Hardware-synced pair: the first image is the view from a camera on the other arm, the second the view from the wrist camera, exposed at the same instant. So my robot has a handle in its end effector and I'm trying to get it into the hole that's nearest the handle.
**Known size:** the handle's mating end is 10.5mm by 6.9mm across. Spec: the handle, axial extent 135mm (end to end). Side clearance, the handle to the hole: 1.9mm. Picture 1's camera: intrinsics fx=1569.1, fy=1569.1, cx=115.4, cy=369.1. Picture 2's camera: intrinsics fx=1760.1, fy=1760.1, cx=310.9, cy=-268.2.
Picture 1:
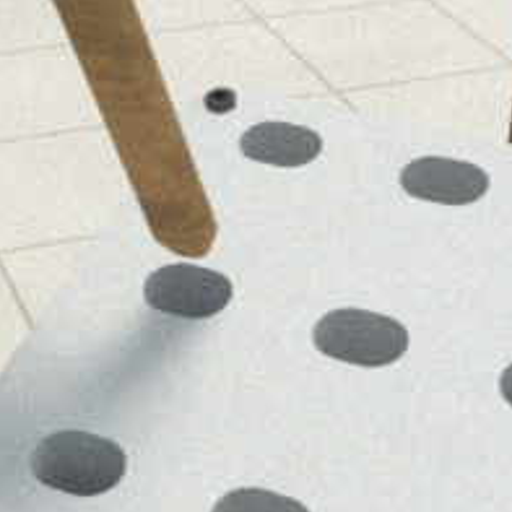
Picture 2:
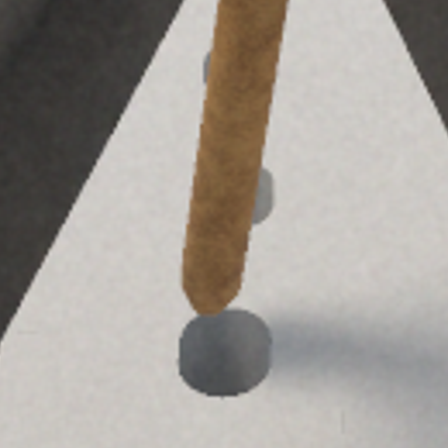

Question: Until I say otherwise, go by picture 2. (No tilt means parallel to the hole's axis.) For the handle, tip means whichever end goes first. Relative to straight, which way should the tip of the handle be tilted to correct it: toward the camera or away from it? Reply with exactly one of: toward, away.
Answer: toward
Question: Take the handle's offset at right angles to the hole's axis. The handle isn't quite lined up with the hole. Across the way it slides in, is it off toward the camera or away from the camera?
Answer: away
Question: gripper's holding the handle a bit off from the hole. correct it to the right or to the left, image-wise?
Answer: to the right
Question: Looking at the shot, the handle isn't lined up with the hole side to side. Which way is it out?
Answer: Left
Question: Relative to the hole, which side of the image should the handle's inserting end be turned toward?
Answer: Right
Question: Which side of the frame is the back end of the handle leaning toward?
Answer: Right
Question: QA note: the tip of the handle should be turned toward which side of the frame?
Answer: Right
